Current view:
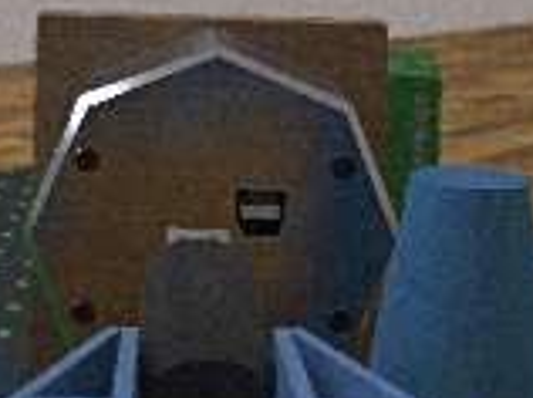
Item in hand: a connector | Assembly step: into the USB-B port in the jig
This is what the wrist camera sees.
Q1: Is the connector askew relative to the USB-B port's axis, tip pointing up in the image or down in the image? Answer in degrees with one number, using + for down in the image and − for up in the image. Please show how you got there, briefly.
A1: Tip at (197, 255)
50 mm back along its center line: (207, 394)
If it were straight, that would be at (207, 394)
The difference has a component of 0.0 px down in the image
At about 10.47 px/mm, that's 0.0 / 10.47 = 0.0 mm
Its back end leans asin(0.0 / 50) = 0° that way
=> 0
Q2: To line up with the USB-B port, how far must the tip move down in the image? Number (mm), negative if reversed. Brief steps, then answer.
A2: Tip at (197, 255), USB-B port at (260, 212)
Gap along the axis ≈ 52.3 mm
Pushed straight in, it lands at (190, 174)
Its miss has a component of 38.3 px up in the image
Scale that way ≈ 5.88 px/mm
Offset = 38.3 / 5.88 = 6.5 mm
=> 6.5
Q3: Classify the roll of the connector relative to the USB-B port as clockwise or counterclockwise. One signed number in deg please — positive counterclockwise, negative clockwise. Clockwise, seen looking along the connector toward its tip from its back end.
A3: 1
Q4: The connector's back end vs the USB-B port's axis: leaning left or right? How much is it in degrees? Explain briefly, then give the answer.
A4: Tip at (197, 255)
50 mm back along its center line: (207, 394)
If it were straight, that would be at (207, 394)
The difference has a component of 0.0 px right
At about 10.51 px/mm, that's 0.0 / 10.51 = 0.0 mm
Its back end leans asin(0.0 / 50) = 0° that way
=> 0°
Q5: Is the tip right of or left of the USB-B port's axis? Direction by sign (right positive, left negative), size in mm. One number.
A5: -11.9
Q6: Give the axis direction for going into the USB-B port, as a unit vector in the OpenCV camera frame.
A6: [0.02, -0.01, 1.00]
